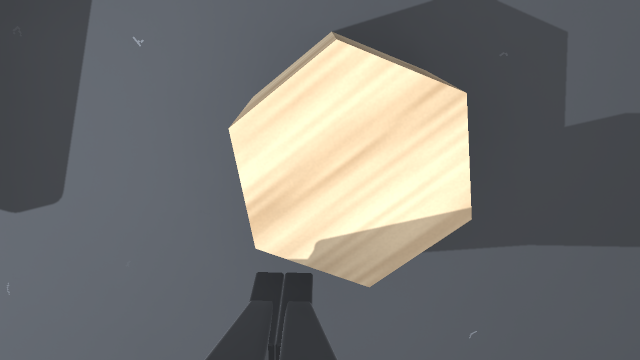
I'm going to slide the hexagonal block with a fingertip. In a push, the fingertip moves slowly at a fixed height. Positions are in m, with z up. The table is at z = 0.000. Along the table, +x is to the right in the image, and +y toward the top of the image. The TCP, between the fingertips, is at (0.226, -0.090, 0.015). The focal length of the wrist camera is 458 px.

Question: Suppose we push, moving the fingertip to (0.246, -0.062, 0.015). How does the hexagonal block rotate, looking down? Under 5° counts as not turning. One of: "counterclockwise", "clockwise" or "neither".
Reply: counterclockwise
